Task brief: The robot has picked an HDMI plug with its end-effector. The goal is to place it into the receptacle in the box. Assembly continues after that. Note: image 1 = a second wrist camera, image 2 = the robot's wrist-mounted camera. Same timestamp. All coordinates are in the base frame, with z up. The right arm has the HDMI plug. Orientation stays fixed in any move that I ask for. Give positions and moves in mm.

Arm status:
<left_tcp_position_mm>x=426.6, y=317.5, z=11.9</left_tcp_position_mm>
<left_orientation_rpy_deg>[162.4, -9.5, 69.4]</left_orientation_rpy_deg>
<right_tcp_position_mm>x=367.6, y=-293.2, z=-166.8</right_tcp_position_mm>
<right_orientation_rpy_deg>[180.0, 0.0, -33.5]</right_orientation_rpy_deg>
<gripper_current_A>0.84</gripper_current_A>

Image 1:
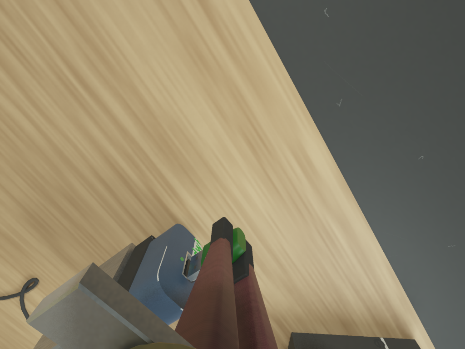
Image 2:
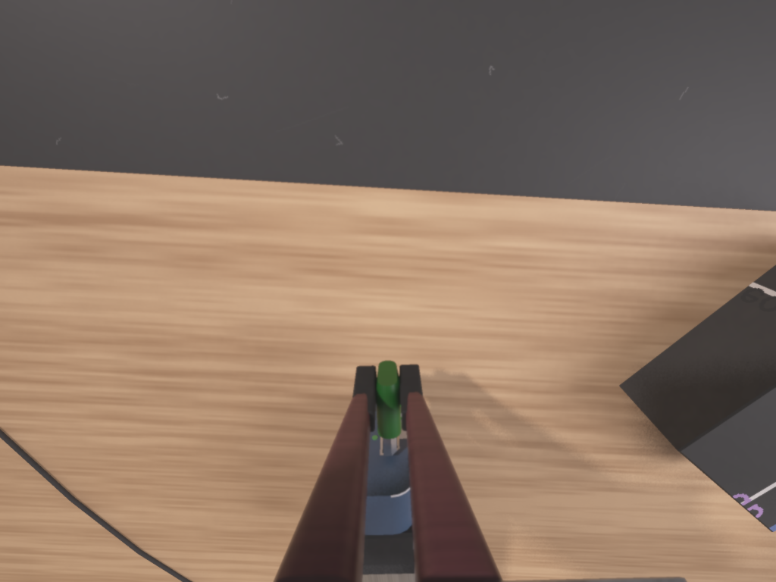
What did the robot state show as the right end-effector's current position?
x=367.6, y=-293.2, z=-166.8
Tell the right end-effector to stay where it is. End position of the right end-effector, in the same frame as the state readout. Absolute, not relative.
x=367.6, y=-293.2, z=-166.8
